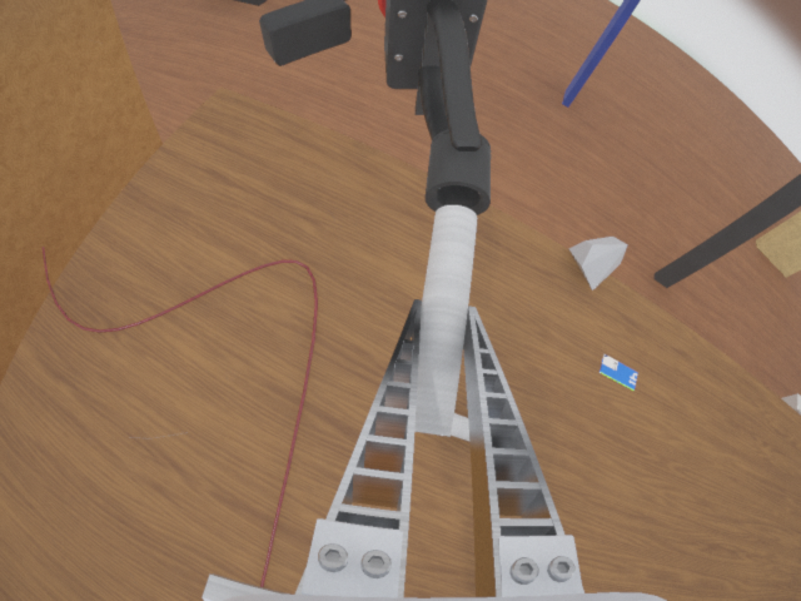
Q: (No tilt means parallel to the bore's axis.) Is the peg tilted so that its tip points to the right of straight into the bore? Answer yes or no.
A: yes
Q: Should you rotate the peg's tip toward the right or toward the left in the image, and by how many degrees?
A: Toward the left, 2°
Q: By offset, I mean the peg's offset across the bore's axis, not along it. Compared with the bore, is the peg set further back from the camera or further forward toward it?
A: Further forward
